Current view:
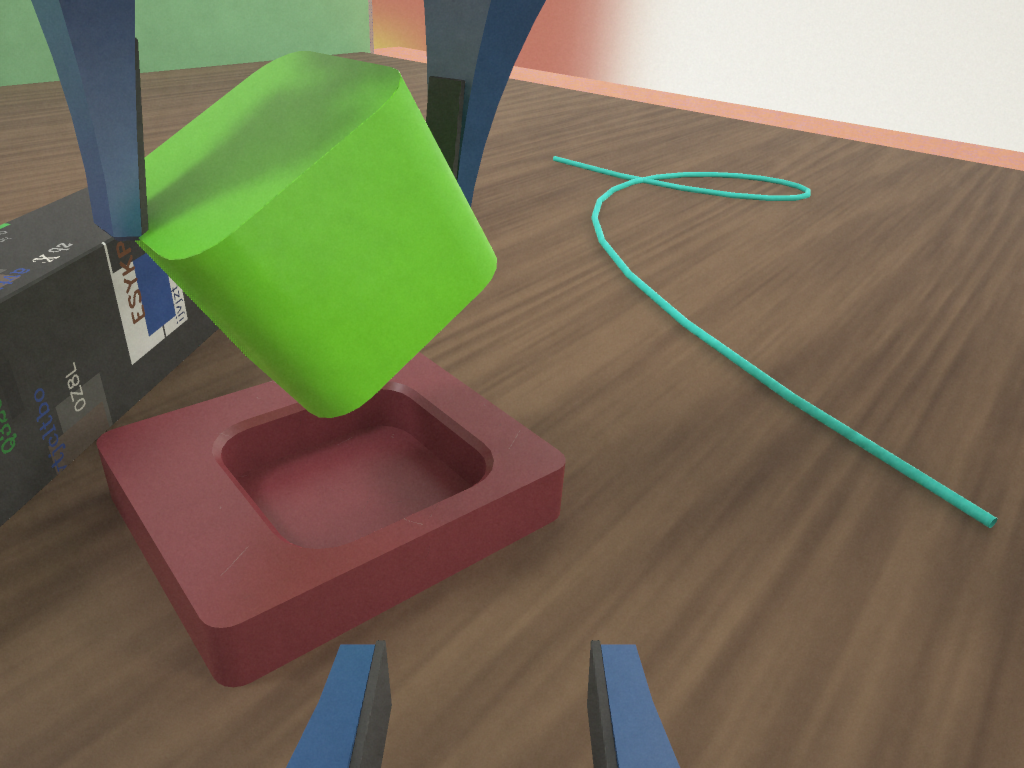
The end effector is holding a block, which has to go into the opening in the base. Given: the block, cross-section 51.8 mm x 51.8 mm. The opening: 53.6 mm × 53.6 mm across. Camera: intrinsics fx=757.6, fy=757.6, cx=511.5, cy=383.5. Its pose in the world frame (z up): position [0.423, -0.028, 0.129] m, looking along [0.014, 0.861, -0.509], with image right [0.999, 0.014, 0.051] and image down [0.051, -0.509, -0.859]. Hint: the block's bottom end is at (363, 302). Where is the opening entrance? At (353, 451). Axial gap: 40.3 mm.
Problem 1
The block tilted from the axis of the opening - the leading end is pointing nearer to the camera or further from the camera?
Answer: further
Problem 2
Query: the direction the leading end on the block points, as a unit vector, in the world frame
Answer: [0.41, 0.30, -0.86]
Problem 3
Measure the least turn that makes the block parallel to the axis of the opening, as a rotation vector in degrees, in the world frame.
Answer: [-18, 25, 0]
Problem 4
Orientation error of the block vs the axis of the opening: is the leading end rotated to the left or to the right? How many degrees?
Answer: 28 degrees right
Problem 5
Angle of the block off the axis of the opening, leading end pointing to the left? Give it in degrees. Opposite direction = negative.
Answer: -28
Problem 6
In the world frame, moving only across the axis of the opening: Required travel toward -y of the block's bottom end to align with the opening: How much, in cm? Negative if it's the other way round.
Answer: 0.12
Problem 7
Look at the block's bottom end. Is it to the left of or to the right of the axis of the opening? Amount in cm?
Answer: 0.43 cm right
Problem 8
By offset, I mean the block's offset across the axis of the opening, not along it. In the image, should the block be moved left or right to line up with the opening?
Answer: Left
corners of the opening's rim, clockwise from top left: (205, 436), (389, 376), (504, 466), (303, 557)
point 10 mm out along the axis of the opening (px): (351, 417)
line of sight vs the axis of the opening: 54 degrees
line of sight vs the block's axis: 57 degrees
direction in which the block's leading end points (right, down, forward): [0.37, 0.61, 0.70]
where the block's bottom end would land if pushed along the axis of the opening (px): (371, 449)
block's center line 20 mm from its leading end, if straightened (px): (358, 215)
